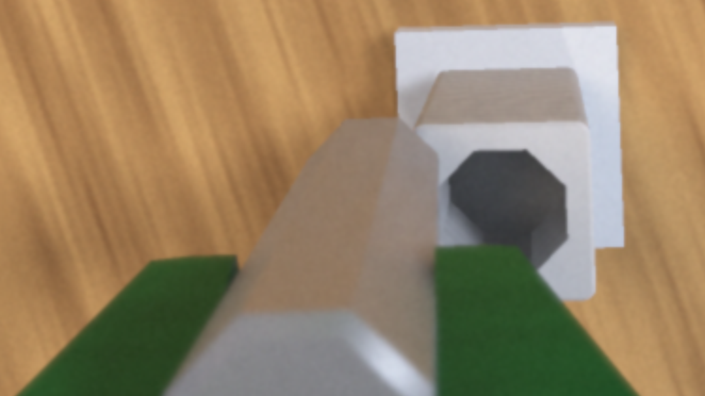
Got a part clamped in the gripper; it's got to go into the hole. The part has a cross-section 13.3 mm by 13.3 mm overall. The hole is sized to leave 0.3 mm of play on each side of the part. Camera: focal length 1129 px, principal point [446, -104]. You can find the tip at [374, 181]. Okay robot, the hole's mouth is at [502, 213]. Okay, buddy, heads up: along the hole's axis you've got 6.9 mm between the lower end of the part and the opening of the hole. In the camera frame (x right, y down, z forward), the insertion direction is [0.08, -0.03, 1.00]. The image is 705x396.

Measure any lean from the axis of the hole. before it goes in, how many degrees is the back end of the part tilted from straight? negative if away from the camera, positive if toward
+5°
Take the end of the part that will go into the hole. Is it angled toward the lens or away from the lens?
Away from the lens
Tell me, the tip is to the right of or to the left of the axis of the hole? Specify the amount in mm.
Left, 14 mm
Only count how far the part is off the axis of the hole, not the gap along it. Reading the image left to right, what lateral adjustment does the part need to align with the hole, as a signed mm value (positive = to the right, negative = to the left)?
+14 mm
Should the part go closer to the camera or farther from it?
Farther
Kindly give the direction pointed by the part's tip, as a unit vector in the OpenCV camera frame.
[0.00, 0.04, 1.00]
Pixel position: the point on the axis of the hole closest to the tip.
[500, 234]
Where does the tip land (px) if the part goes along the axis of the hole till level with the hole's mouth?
[383, 164]
